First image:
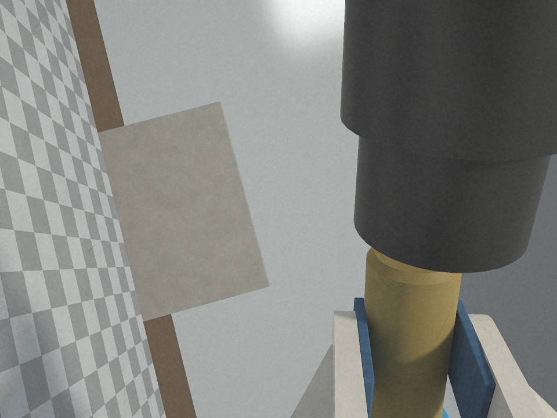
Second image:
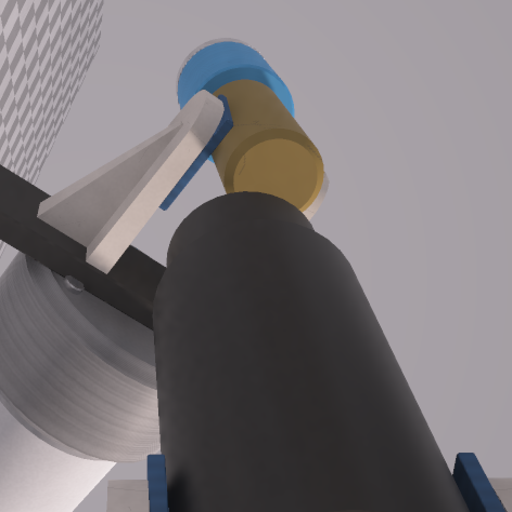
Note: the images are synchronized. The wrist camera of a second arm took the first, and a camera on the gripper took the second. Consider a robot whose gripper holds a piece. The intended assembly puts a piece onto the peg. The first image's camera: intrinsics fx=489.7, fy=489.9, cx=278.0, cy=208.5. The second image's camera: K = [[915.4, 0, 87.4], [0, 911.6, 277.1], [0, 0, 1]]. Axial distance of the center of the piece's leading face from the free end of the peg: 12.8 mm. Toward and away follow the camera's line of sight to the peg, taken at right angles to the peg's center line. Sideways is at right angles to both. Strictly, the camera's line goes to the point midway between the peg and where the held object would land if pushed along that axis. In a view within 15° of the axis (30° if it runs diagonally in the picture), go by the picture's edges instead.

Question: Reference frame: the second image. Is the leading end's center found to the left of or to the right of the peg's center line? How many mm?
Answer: 11.8 mm left

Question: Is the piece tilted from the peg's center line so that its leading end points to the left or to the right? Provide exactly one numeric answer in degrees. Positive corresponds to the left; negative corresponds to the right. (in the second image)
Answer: -3

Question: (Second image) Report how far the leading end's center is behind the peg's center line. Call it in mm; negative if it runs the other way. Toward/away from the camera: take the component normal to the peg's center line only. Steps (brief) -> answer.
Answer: The second image: leading end at (242, 260), peg at (275, 179)
The first image: leading end at (437, 226), peg at (413, 252)
Let g be the gap along the axis, d the offset away from the second image's camera, and s the offset to the right in the second image
s ≈ -11.8 mm
In the second image it looks 10.3 mm out along the axis: 0.36 g + 0.93 d + 0.08 s = 10.3
In the first image it looks 4.9 mm out along the axis: 0.88 g - 0.14 d + 0.45 s = 4.9
Solving: g = 12.7 mm, d = 7.2 mm
Answer: 7.2

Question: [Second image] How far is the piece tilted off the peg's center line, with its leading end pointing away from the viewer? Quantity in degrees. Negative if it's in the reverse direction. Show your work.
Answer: Leading end at (242, 260)
50 mm back along its center line: (285, 427)
If it were straight, that would be at (295, 407)
The difference has a component of 15.3 px away from the viewer
At about 6.17 px/mm, that's 15.3 / 6.17 = 2.5 mm
Its tail end leans asin(2.5 / 50) = 3° that way, so its leading end points toward the viewer
Answer: -3
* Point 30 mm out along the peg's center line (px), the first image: (427, 107)
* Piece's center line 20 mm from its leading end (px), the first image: (454, 111)
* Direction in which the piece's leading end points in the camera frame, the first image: [0.02, 0.89, 0.46]
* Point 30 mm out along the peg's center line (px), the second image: (308, 237)
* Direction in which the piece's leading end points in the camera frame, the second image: [0.03, -0.47, 0.88]
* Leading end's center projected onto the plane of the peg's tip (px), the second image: (233, 235)
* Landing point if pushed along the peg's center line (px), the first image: (430, 289)
